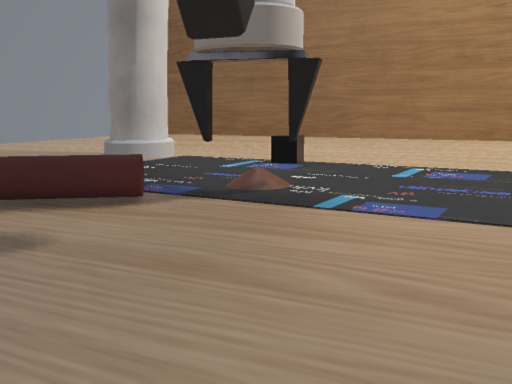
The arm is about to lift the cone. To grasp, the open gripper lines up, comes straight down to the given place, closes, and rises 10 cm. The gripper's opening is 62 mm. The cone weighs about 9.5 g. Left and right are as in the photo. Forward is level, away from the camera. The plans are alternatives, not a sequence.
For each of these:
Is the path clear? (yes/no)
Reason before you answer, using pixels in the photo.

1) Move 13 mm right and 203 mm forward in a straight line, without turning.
Path of the gripper's tip: (249, 141) to (263, 130)
Height above the table: 34 mm to 34 mm
Nothing is in the way.
Answer: yes

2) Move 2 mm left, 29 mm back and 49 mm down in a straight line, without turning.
Path of the gripper's tip: (249, 141) to (246, 211)
Height above the table: 34 mm to -14 mm
After 40 mm, a finger hits the table at (202, 190).
Answer: no

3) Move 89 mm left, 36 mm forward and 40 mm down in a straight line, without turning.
Path of the gripper's tip: (249, 141) to (144, 187)
Height above the table: 34 mm to -5 mm
After 91 mm, a finger hits the table at (117, 181).
Answer: no
